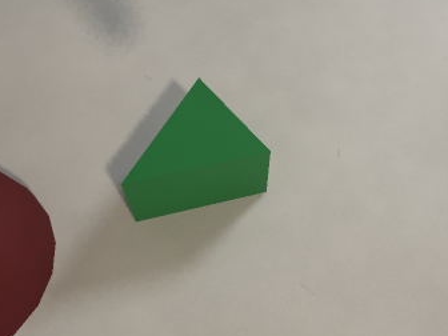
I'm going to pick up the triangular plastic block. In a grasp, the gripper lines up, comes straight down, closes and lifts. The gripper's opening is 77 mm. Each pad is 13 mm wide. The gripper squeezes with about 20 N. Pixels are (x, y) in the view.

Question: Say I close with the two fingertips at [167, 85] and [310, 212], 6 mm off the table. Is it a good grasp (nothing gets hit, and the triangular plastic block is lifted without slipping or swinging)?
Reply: Yes
